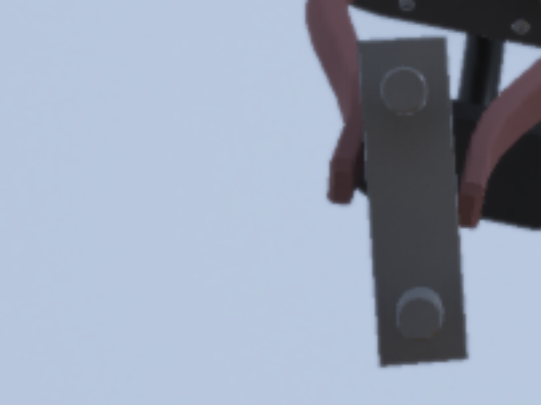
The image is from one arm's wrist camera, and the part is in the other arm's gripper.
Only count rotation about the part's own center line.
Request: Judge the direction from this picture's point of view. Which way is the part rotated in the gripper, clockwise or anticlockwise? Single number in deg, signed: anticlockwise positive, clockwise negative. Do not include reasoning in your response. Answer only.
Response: 14.6
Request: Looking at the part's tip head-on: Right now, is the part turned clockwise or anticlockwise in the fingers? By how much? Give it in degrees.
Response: 14.6 deg anticlockwise
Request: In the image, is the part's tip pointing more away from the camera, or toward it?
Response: toward
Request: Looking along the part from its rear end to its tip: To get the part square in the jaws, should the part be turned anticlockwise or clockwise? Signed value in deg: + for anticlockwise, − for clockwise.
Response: 14.6
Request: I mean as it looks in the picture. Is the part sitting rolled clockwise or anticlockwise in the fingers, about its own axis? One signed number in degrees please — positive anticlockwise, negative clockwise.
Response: 14.6
